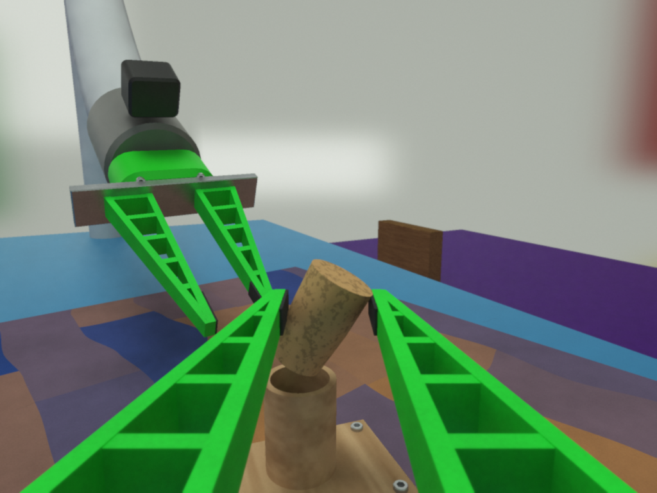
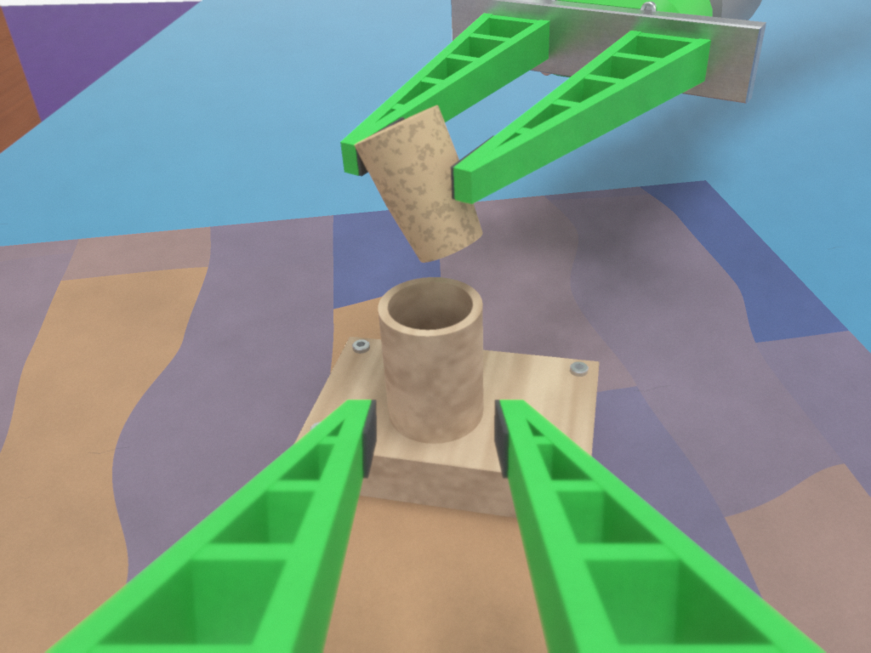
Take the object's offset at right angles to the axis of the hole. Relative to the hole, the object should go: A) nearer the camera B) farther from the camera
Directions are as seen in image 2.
A
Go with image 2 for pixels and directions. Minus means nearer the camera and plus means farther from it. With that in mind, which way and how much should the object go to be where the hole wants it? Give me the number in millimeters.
-7.8 mm
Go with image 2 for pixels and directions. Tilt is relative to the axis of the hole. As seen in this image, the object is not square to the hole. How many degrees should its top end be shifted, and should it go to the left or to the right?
22 degrees, to the right
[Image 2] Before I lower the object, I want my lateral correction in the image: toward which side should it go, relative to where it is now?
The left.
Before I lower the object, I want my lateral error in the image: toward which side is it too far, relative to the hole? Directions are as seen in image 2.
The right.
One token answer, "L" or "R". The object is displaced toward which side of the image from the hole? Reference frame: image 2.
R
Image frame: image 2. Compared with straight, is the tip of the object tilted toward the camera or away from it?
The tip is tilted 18° toward the camera.
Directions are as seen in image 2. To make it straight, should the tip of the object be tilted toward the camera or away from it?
The tip should be tilted 18° away from the camera.
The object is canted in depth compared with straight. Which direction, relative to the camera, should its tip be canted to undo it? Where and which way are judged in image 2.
Away from the camera
